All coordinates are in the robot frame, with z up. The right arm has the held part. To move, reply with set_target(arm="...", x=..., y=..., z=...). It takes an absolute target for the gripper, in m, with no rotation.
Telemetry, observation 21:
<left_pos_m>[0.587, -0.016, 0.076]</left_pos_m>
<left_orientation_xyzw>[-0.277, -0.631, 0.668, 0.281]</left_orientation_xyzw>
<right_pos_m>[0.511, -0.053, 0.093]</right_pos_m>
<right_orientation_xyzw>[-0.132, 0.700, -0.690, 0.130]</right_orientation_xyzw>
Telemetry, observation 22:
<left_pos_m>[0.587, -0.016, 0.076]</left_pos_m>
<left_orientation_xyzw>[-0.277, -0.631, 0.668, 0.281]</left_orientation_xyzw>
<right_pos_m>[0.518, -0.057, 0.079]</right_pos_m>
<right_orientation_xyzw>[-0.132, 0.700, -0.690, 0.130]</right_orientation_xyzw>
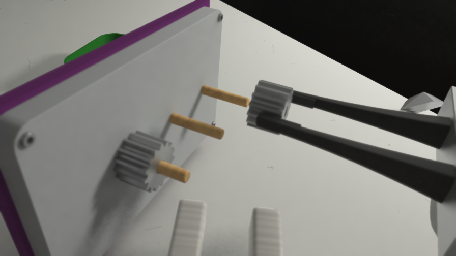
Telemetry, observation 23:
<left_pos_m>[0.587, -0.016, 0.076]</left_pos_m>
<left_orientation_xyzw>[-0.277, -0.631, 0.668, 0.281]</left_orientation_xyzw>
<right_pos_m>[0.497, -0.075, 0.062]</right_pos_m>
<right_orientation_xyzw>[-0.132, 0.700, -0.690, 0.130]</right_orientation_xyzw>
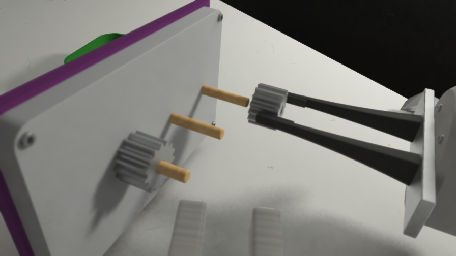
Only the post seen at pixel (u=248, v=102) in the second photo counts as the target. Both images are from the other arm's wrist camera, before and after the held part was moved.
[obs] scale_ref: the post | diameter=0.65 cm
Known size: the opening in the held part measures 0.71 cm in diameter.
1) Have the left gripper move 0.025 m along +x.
set_target(arm="left", x=0.612, y=-0.016, z=0.076)
